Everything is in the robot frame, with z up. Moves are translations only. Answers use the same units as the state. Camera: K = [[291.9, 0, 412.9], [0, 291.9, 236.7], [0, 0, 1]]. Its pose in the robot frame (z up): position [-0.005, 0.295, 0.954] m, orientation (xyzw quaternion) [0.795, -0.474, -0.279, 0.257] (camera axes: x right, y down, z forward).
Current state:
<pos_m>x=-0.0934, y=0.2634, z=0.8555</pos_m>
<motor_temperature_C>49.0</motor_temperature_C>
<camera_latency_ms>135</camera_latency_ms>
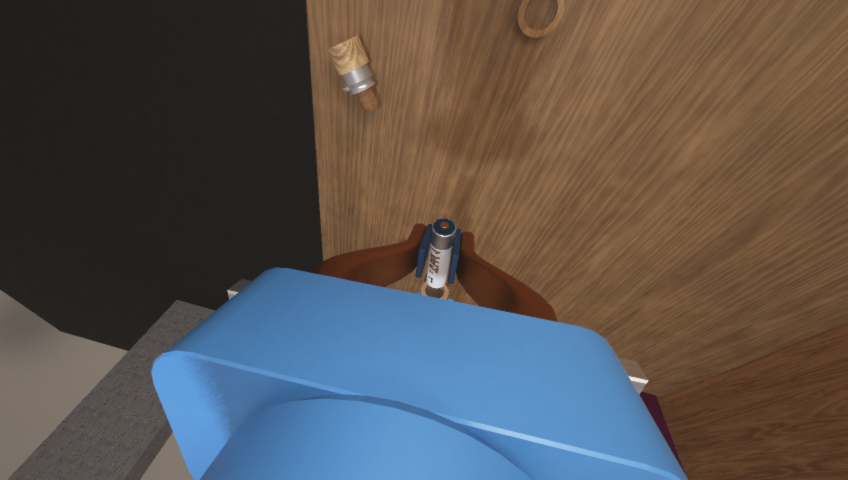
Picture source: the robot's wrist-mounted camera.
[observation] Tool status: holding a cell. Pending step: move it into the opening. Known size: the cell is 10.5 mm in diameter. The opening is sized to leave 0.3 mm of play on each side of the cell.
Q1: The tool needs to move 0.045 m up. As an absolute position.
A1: x=-0.0934, y=0.2634, z=0.9005
